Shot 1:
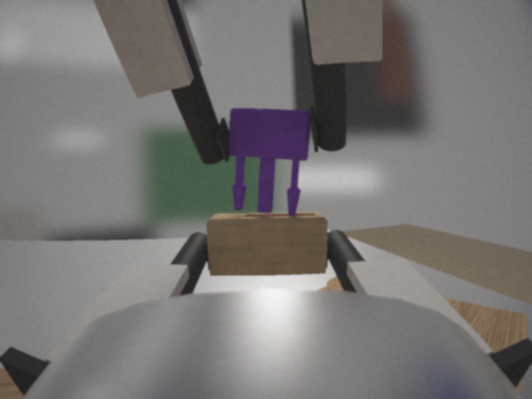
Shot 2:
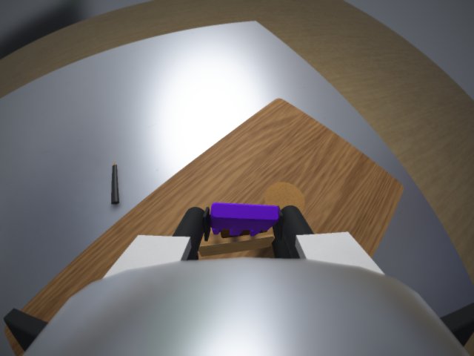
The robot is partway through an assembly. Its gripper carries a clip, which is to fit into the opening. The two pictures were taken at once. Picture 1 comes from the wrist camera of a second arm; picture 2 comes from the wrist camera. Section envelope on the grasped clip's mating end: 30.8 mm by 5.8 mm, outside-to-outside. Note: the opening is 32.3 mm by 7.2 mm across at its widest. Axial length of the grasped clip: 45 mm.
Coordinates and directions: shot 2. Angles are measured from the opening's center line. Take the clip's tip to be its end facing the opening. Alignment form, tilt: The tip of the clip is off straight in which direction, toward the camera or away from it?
The tip is off straight by 4° away from the camera.
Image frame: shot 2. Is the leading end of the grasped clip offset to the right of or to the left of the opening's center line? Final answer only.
left
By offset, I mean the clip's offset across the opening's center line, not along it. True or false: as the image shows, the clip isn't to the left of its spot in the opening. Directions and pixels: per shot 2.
False
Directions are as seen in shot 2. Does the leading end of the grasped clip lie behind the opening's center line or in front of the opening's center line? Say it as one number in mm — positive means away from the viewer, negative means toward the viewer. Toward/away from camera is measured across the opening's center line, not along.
-2.8
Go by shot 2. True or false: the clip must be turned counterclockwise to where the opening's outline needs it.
True
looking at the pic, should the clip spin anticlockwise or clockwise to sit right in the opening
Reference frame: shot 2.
anticlockwise
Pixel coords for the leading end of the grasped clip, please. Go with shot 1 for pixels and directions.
(265, 211)
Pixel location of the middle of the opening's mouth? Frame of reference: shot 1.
(280, 215)
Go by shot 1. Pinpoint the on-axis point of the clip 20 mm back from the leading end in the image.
(267, 167)
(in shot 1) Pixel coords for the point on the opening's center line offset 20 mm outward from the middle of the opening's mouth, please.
(279, 170)
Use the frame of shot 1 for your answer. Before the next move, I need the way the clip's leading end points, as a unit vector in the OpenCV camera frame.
[-0.05, 0.97, 0.22]
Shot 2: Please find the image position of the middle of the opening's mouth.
(244, 230)
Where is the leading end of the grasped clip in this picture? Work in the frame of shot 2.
(234, 231)
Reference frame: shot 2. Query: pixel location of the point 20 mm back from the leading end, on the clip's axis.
(238, 224)
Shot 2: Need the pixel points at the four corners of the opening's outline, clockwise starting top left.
(219, 228), (266, 222), (268, 231), (221, 238)
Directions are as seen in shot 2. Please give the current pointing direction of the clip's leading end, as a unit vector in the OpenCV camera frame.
[-0.14, 0.42, 0.90]
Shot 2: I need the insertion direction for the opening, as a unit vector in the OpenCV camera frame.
[-0.06, 0.50, 0.86]
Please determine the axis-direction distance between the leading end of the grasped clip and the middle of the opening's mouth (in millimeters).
1.8
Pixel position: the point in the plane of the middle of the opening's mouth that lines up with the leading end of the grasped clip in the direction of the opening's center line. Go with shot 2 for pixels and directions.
(234, 232)
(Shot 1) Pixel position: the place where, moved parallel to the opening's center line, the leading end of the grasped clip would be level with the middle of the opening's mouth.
(265, 215)
